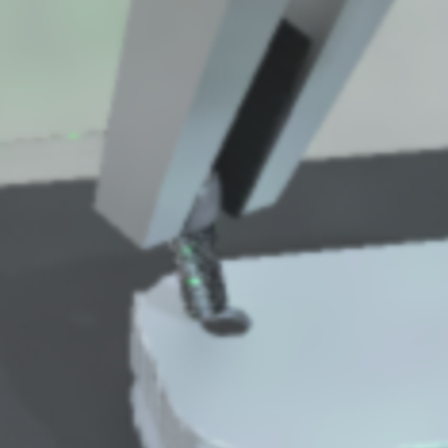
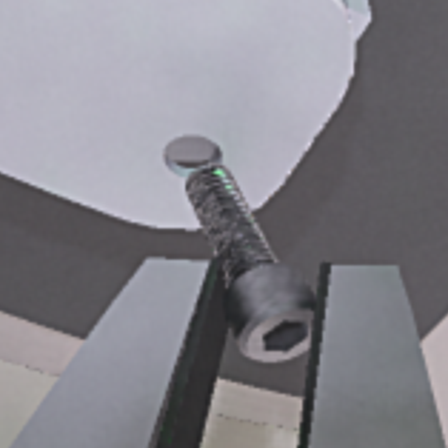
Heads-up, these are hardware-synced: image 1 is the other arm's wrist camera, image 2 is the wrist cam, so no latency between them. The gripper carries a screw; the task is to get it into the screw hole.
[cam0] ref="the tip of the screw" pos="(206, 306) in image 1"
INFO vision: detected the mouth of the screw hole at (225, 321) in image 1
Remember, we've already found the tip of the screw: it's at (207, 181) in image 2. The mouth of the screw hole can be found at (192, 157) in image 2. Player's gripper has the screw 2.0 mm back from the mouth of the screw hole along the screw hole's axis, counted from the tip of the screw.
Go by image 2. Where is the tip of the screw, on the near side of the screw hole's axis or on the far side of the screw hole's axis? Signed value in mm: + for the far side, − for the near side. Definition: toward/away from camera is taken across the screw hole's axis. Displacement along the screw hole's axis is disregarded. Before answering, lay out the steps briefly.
Image 2: tip at (207, 181), screw hole at (192, 157)
Image 1: tip at (206, 306), screw hole at (225, 321)
Let g be the gap along the axis, d the offset away from image 2's camera, and s the offset to the right in image 2
s ≈ 1.8 mm
In image 2 it looks 2.7 mm out along the axis: 0.67 g + 0.74 d - 0.01 s = 2.7
In image 1 it looks -2.6 mm across the axis (right is positive): -0.67 d - 0.74 s = -2.6
Solving: g = 2.0 mm, d = 1.9 mm
=> 1.9

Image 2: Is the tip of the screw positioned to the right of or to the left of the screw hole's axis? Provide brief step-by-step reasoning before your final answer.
Tip at (207, 181), screw hole at (192, 157)
Gap along the axis ≈ 2.0 mm
Pushed straight in, it lands at (208, 169)
Its miss has a component of 15.6 px right
Scale that way ≈ 8.44 px/mm
Offset = 15.6 / 8.44 = 1.8 mm
=> right

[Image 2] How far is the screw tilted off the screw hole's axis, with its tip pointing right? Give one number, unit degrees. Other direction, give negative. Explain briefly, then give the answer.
Tip at (207, 181)
20 mm back along its center line: (267, 302)
If it were straight, that would be at (207, 313)
The difference has a component of 60.6 px right
At about 9.88 px/mm, that's 60.6 / 9.88 = 6.1 mm
Its back end leans asin(6.1 / 20) = 18° that way, so its tip points left
=> -18
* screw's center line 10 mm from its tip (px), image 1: (195, 255)
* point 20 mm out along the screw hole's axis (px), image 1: (238, 192)
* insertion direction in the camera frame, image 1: [-0.04, 0.79, 0.61]
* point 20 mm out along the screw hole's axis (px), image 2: (189, 286)
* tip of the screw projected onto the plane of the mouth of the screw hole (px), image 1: (205, 319)
